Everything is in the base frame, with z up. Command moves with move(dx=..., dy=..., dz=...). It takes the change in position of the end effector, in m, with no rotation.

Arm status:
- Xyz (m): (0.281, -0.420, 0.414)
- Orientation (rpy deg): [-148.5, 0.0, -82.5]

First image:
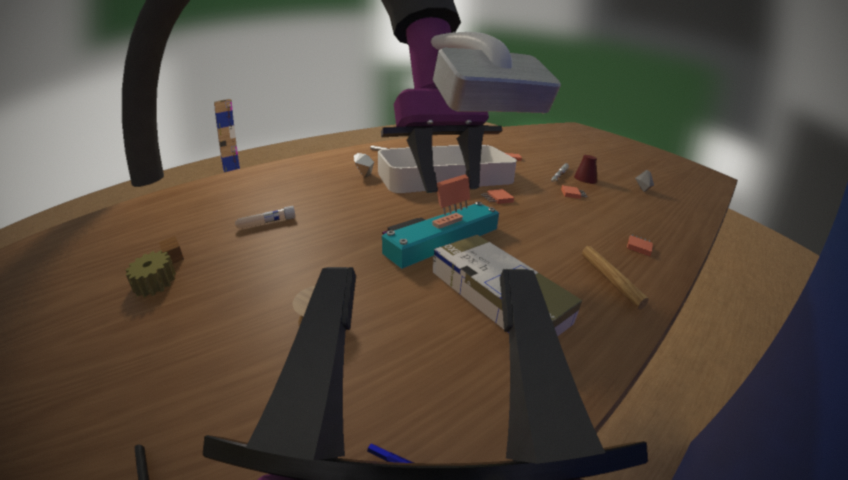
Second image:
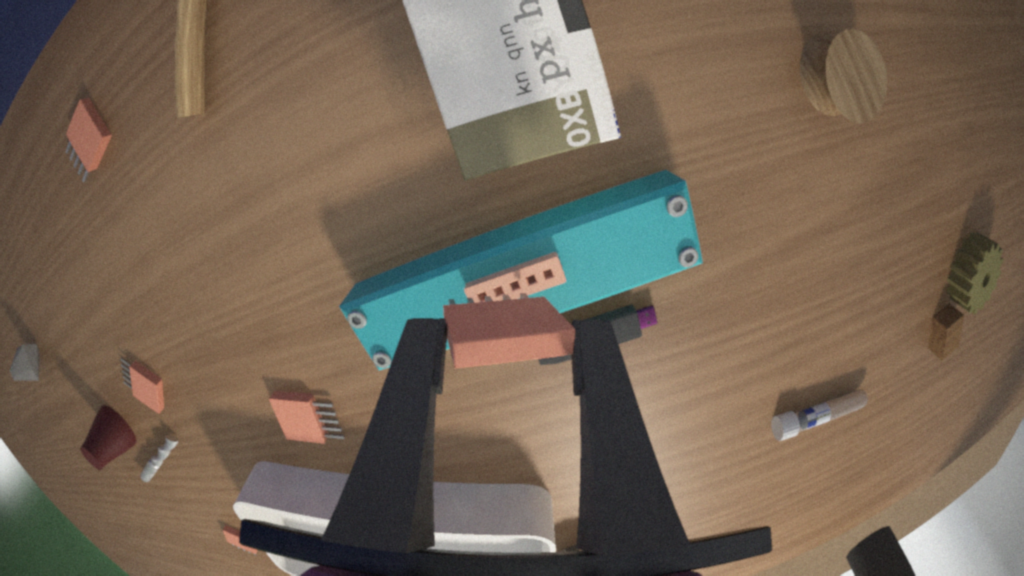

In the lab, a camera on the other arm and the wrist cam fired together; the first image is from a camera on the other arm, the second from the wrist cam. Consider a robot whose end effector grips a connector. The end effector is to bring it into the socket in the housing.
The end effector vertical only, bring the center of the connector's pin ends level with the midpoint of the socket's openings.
move(dx=0.000, dy=0.000, dz=-0.005)

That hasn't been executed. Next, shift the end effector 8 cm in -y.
move(dx=0.000, dy=-0.080, dz=0.000)
